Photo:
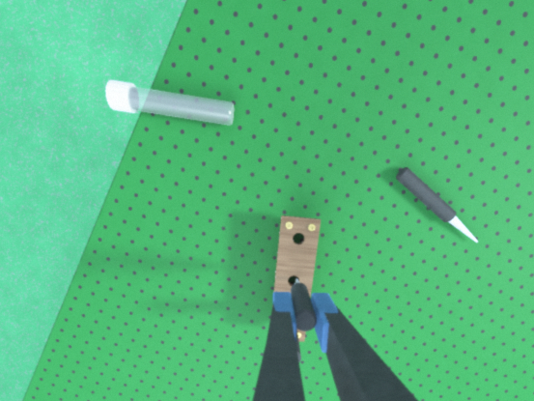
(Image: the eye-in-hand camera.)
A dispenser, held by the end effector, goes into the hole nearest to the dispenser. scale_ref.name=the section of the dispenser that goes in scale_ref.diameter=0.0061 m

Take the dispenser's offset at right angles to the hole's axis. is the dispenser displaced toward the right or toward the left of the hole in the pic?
toward the right
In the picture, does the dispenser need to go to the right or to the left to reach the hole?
It needs to go to the left.
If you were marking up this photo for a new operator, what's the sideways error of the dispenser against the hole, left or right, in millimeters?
Right, 2 mm
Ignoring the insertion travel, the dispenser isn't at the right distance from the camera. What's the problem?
It's too close to the camera.
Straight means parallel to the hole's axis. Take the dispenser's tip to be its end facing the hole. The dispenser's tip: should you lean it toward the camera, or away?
toward
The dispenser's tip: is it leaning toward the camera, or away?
away
